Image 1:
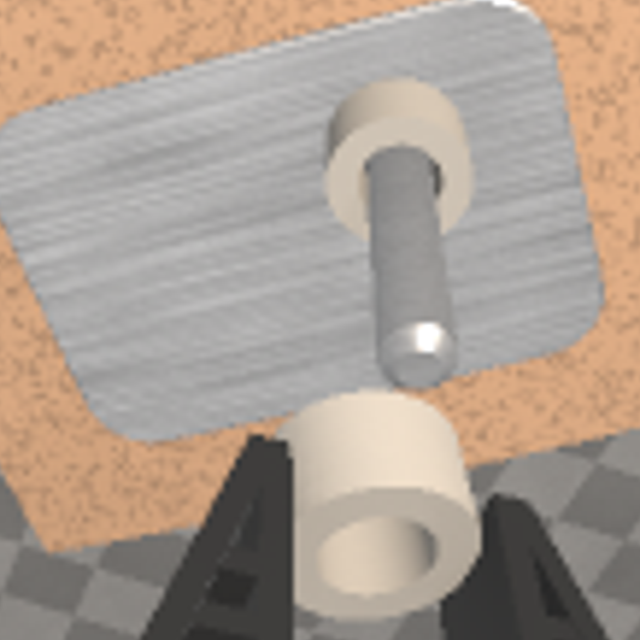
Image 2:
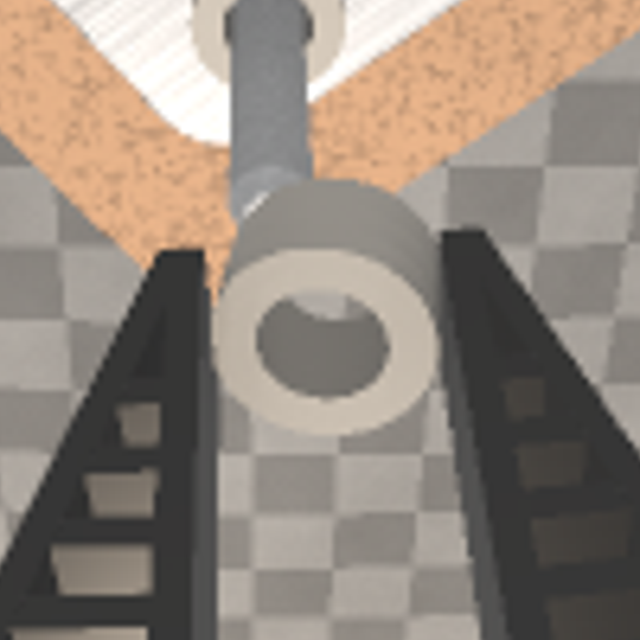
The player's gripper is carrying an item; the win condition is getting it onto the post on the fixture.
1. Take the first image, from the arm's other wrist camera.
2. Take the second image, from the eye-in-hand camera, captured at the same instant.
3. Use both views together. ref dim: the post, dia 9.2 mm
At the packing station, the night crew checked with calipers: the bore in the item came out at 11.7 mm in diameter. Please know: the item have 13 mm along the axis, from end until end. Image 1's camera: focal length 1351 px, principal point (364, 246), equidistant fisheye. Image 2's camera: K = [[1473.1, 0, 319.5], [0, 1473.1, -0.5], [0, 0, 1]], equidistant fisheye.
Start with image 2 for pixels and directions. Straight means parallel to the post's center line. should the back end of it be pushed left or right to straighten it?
right

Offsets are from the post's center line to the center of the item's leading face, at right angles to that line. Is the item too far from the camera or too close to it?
Too close to the camera, by 3.2 mm.

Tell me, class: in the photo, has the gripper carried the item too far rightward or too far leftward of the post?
It has carried it too far rightward.

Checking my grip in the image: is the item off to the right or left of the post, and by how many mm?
Right, 6.1 mm
